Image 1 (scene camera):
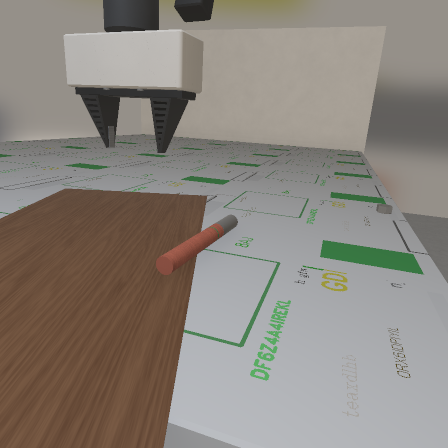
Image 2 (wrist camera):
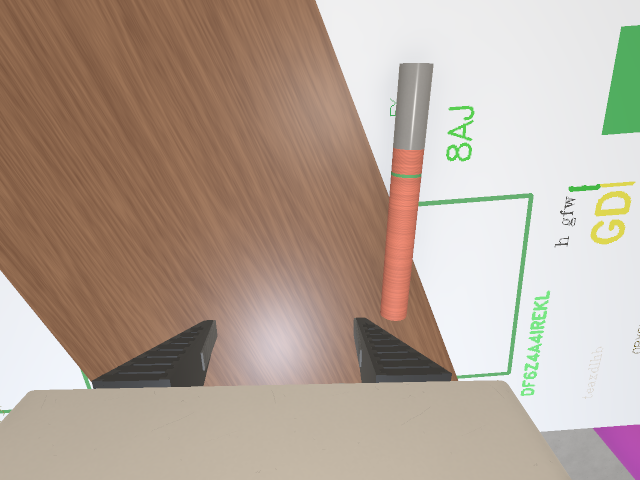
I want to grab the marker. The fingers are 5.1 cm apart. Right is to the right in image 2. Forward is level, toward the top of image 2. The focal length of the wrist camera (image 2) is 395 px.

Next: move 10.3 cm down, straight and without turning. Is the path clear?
No

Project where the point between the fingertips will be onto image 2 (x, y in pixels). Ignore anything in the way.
(294, 232)

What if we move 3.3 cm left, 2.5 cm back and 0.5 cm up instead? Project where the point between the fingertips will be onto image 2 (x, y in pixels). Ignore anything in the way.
(199, 391)

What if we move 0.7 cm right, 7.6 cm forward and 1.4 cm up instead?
(301, 118)

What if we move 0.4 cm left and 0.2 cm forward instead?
(274, 321)

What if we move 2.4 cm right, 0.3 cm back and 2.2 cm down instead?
(344, 302)

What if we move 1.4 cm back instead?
(286, 357)

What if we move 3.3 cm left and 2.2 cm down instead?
(209, 298)

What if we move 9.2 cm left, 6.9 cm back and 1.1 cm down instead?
(89, 445)

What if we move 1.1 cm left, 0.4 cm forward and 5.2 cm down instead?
(268, 260)
